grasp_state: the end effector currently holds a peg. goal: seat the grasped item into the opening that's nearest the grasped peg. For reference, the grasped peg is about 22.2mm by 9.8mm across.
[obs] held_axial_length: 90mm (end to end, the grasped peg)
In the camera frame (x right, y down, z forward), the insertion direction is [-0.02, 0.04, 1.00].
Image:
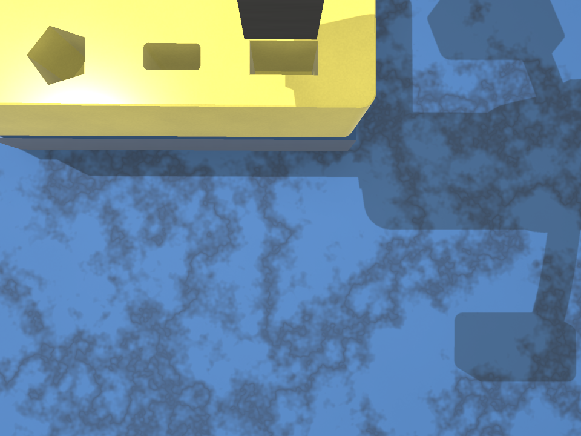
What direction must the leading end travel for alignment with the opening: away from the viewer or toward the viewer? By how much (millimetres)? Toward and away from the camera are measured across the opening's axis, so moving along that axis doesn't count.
0.6 mm away
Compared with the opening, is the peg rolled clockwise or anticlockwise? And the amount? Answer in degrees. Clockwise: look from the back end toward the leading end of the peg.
0 degrees
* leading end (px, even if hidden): (280, 24)
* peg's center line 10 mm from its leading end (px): (280, 6)
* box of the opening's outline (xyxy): [249, 40, 318, 75]
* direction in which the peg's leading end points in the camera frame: [-0.02, 0.04, 1.00]
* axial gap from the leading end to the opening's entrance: 25.5 mm
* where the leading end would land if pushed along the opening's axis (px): (280, 59)
